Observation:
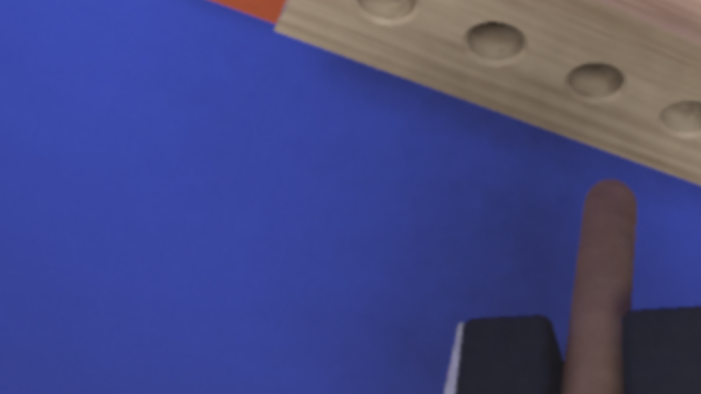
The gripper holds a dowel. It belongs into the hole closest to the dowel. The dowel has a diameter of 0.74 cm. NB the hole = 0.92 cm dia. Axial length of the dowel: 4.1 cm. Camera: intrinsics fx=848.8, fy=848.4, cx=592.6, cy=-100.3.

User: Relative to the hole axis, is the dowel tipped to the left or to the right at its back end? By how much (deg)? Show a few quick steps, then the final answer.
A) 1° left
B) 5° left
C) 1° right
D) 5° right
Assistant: Tip at [612, 186]
20 mm back along its center line: [600, 315]
If it were straight, that would be at [615, 329]
The difference has a component of 14.6 px to the left
At about 8.13 px/mm, that's 14.6 / 8.13 = 1.8 mm
Its back end leans asin(1.8 / 20) = 5° that way, so its tip points to the right
Answer: B
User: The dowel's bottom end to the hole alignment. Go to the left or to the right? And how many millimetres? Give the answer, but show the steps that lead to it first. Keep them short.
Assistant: Tip at [612, 186], hole at [595, 83]
Gap along the axis ≈ 22.0 mm
Pushed straight in, it lands at [610, 67]
Its miss has a component of 14.6 px to the right
Scale that way ≈ 6.09 px/mm
Offset = 14.6 / 6.09 = 2.4 mm
Answer: 2.4 mm left
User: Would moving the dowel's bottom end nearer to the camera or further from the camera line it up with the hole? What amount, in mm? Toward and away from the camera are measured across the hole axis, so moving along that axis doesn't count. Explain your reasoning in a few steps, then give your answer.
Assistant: Tip at [612, 186], hole at [595, 83]
Gap along the axis ≈ 22.0 mm
Pushed straight in, it lands at [610, 67]
Its miss has a component of 16.7 px nearer to the camera
Scale that way ≈ 3.98 px/mm
Offset = 16.7 / 3.98 = 4.2 mm
Answer: 4.2 mm further
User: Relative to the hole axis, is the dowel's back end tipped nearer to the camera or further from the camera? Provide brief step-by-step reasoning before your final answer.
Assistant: If it were straight, the dowel would be seen about 57° from end-on
It's seen about 48° from end-on
Its back end leans 57 - 48 = 9° nearer to the camera, so its tip points further from the camera
Answer: nearer
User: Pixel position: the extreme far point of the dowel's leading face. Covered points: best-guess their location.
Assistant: [612, 194]
